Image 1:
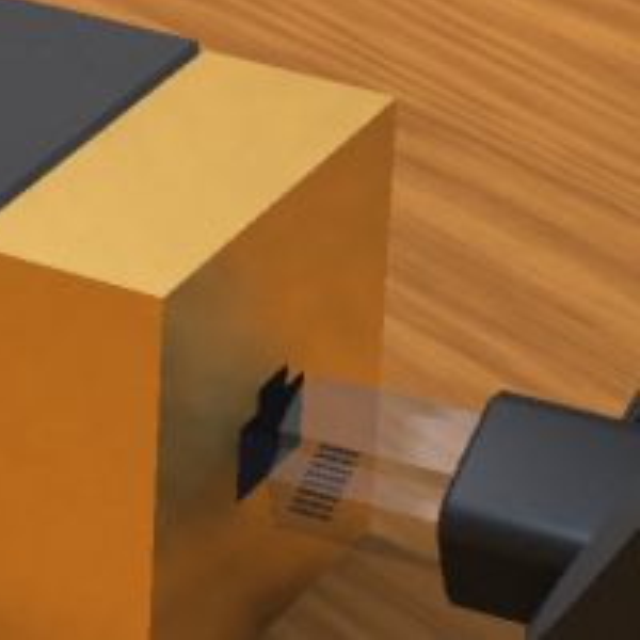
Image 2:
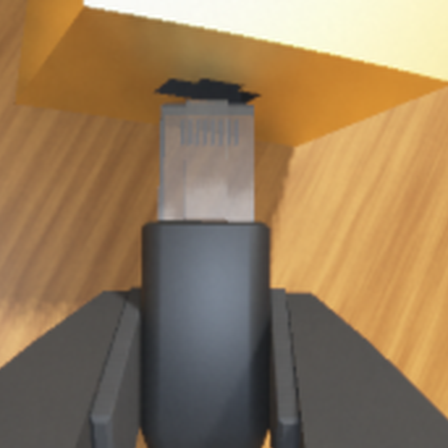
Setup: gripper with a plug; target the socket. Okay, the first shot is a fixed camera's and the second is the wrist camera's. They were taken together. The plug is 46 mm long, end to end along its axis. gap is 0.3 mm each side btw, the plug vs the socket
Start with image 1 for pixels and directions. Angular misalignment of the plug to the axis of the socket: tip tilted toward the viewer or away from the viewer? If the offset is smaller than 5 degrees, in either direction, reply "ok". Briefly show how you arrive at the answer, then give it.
If it were straight, the plug would be seen about 70° from end-on
It's seen about 73° from end-on
Its rear end leans 73 - 70 = 3° away from the viewer, so its tip points toward the viewer
Final answer: ok
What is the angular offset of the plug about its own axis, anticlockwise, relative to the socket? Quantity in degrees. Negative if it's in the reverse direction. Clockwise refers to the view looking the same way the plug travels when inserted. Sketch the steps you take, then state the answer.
Across its tip, its midline runs from (268, 501) to (319, 398)
Matched to the socket, that would run from (268, 480) to (320, 420)
So it's rolled about 23° anticlockwise
Final answer: 23
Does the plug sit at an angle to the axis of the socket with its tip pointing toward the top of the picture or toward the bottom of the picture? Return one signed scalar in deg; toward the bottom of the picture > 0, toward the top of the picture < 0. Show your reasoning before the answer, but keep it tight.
Tip at (294, 449)
20 mm back along its center line: (532, 511)
If it were straight, that would be at (526, 517)
The difference has a component of 7.7 px toward the top of the picture
At about 12.43 px/mm, that's 7.7 / 12.43 = 0.6 mm
Its rear end leans asin(0.6 / 20) = 2° that way, so its tip points toward the bottom of the picture
Final answer: 2
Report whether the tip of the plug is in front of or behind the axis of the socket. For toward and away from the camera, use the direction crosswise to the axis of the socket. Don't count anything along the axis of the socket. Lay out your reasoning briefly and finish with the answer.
Image 1: tip at (294, 449), socket at (270, 437)
Image 2: tip at (208, 109), socket at (206, 93)
Let g be the gap along the axis, d the offset away from image 1's camera, and s the offset downward in image 1
s ≈ 0.4 mm
In image 1 it looks 2.1 mm out along the axis: 0.94 g + 0.35 d = 2.1
In image 2 it looks 0.3 mm across the axis (right is positive): 0.63 d - 0.78 s = 0.3
Solving: g = 1.9 mm, d = 1.0 mm
Final answer: Behind
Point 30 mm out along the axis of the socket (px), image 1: (622, 540)
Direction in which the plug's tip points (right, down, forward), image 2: [0.01, -1.00, 0.05]
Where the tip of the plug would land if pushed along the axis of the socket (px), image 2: (209, 95)
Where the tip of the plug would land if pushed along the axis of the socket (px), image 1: (273, 443)
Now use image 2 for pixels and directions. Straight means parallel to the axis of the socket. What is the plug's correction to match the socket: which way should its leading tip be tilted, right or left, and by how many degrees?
Right, 3 degrees
